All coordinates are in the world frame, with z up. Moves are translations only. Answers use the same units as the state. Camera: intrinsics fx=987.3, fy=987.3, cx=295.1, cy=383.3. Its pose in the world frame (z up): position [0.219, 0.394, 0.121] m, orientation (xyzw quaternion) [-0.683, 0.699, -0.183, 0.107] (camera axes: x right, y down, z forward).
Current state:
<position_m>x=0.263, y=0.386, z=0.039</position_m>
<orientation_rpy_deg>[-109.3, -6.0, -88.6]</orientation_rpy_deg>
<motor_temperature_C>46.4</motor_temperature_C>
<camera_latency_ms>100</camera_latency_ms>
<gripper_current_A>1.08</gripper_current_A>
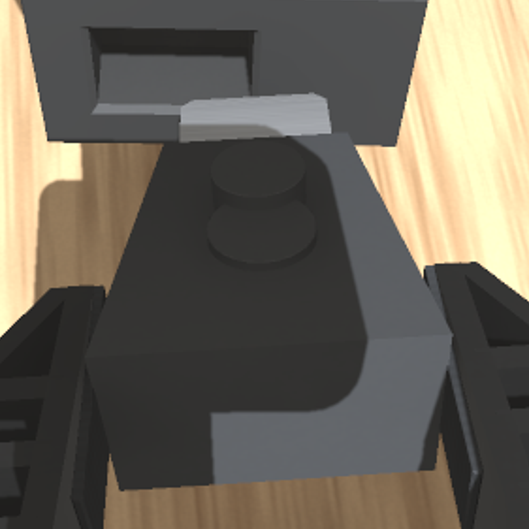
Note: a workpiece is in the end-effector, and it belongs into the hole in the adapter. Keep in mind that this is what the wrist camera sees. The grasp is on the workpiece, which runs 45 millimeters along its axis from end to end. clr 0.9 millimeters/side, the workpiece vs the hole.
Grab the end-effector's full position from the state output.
x=0.263, y=0.386, z=0.039

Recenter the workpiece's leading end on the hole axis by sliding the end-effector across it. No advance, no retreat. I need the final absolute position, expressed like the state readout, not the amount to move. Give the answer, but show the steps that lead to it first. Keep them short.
Now at x=0.263, y=0.386, z=0.039
Move by x=0.000, y=0.009, z=0.004
x: 0.263 + 0.000 = 0.263
y: 0.386 + 0.009 = 0.395
z: 0.039 + 0.004 = 0.043
So: x=0.263, y=0.395, z=0.043

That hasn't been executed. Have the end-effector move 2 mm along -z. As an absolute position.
x=0.263, y=0.386, z=0.037
